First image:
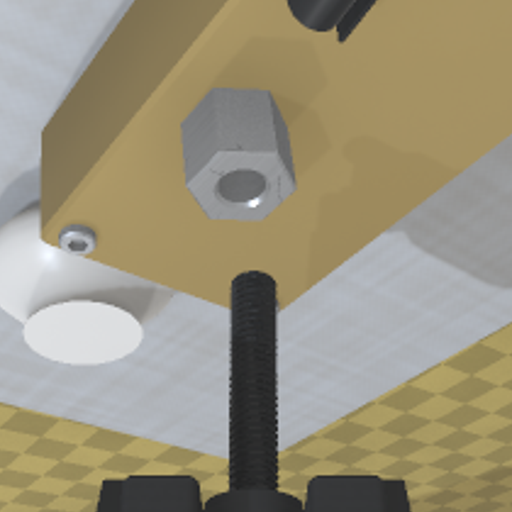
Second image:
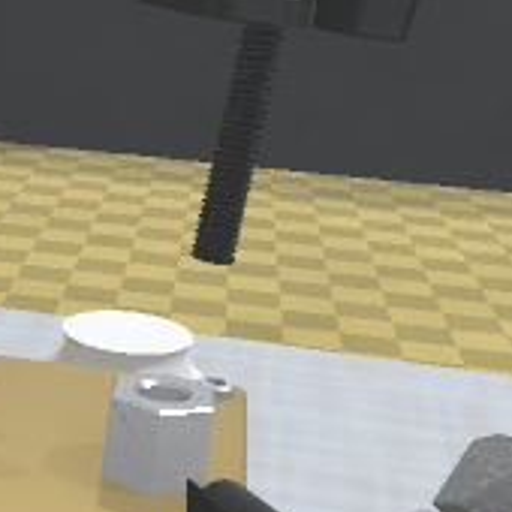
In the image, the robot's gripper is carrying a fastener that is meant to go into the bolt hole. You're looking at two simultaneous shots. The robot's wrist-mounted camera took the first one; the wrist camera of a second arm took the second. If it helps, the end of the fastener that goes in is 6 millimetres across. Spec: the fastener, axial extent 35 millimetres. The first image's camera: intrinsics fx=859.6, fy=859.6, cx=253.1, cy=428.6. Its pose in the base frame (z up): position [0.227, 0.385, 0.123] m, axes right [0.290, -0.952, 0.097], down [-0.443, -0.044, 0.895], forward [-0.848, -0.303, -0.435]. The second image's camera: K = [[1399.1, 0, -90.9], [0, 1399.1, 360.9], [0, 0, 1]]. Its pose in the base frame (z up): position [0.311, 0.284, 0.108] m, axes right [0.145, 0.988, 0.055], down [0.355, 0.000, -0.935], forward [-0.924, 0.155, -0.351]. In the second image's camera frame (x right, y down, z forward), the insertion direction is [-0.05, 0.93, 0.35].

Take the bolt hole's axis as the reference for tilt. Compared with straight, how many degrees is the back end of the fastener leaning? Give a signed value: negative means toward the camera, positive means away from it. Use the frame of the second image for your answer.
+3°

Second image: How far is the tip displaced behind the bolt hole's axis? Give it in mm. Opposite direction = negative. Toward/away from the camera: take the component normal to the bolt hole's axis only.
-4.6

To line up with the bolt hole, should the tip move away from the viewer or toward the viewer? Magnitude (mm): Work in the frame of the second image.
Away, 4.6 mm

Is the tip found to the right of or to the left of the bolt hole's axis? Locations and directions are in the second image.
Right

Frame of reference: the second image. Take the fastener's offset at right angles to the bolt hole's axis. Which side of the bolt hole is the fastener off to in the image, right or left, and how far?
Right, 4.1 mm

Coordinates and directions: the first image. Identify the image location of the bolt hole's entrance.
(242, 189)

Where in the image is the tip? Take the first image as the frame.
(253, 283)

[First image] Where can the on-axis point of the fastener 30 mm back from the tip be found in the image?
(253, 500)

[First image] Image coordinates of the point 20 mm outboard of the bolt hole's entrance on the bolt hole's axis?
(255, 303)

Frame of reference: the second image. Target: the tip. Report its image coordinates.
(211, 259)

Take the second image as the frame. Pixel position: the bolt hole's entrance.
(163, 391)

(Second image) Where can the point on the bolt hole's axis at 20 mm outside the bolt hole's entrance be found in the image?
(180, 254)

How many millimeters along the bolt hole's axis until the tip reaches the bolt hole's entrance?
21.1 mm

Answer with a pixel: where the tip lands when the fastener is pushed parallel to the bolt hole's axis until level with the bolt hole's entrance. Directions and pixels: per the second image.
(191, 407)

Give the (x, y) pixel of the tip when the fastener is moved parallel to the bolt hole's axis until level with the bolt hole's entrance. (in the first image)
(238, 159)
